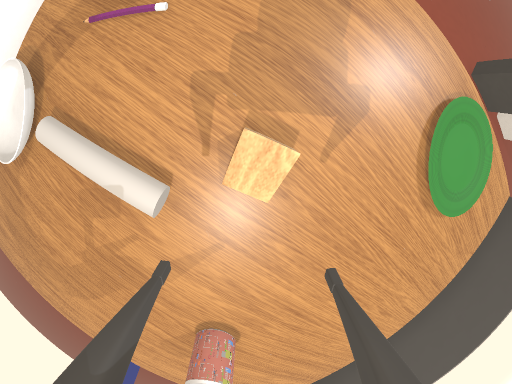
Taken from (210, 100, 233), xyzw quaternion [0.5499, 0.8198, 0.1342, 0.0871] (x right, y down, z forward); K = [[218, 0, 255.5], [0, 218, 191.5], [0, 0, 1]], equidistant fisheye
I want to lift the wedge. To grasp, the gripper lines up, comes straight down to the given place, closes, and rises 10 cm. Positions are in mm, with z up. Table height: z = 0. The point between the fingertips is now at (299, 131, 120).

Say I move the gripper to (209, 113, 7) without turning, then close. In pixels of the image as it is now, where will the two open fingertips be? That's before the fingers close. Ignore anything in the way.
(216, 124) and (317, 130)

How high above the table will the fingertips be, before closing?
7 mm

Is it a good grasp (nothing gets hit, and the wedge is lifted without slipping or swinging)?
No

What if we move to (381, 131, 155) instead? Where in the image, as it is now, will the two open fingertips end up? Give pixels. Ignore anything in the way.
(146, 355) and (277, 370)

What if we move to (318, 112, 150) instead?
(126, 300) and (294, 318)

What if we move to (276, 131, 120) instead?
(177, 239) and (342, 246)

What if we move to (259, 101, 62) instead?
(172, 176) and (298, 182)
